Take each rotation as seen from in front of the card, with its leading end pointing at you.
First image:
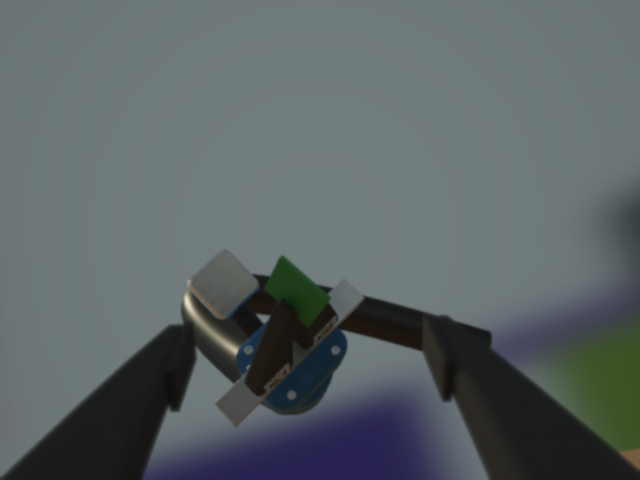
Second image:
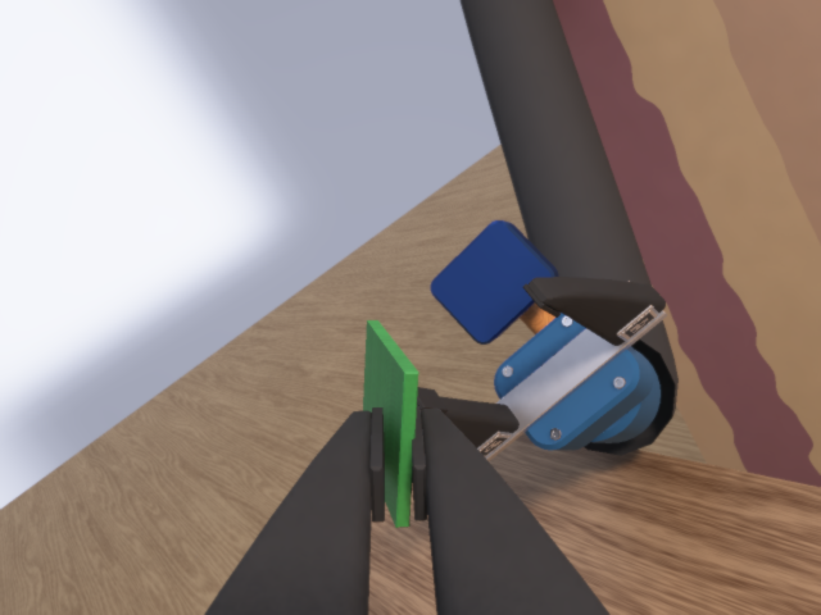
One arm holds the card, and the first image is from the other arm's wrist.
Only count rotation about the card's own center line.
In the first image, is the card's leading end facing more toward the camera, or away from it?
Toward
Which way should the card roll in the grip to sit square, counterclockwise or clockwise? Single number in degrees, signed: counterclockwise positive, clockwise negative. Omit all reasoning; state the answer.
-5
